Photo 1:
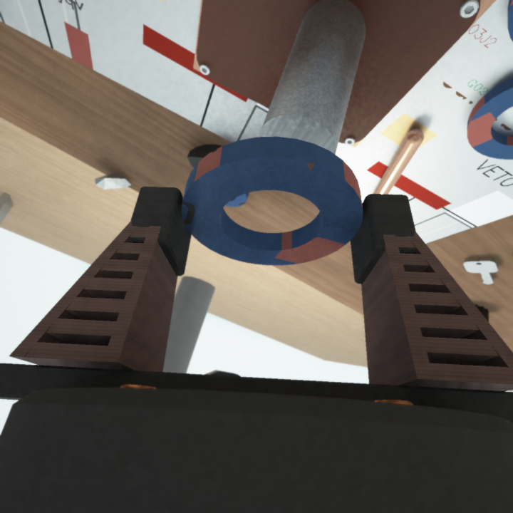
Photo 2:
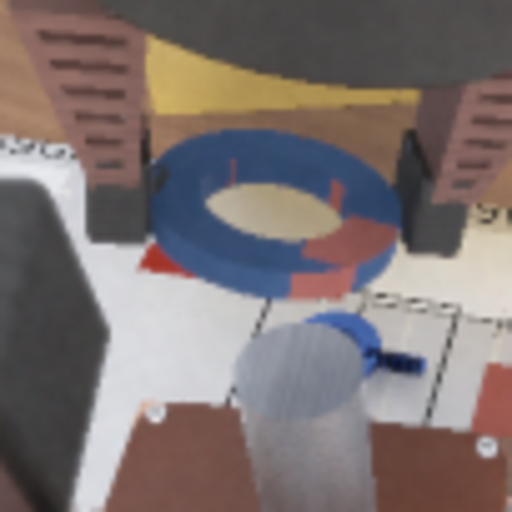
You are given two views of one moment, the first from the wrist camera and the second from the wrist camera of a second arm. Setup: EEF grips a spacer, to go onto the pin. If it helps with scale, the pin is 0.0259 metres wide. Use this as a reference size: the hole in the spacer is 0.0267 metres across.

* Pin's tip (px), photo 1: (296, 146)
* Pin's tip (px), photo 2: (298, 370)

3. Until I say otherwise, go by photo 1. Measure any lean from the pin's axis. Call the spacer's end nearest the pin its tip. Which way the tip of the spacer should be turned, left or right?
It should be turned to the right.

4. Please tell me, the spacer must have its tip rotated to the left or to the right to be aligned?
To the right.
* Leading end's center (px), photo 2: (273, 224)
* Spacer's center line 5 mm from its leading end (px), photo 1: (270, 220)

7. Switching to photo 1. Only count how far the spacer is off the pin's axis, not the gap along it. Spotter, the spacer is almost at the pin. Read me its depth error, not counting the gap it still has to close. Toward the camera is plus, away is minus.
+9.6 mm

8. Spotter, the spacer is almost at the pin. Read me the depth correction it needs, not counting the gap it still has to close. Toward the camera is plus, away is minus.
-9.6 mm
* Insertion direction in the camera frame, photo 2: [0.00, 0.60, 0.80]
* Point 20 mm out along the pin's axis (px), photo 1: (281, 195)

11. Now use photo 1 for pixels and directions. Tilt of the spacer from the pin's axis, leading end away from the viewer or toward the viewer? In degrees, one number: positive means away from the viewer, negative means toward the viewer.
+8.8

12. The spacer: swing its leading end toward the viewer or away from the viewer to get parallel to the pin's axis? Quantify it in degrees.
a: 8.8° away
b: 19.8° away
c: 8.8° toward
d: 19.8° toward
c
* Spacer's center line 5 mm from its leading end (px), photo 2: (276, 201)
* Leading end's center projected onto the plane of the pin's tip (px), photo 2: (289, 334)
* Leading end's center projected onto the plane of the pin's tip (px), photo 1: (298, 123)
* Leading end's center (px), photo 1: (271, 205)
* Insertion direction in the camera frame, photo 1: [0.29, -0.89, 0.36]
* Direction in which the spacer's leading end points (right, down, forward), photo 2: [-0.20, 0.70, 0.68]
